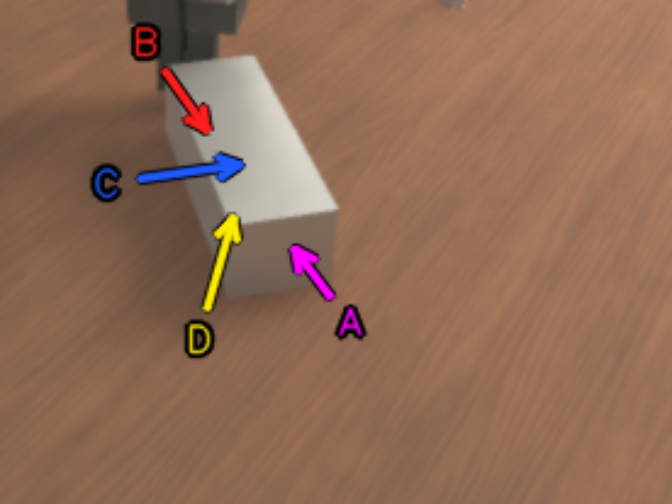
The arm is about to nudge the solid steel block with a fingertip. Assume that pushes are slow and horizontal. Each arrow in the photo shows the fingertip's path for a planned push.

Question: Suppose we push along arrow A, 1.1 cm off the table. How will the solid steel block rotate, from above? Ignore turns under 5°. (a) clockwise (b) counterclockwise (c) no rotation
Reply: c
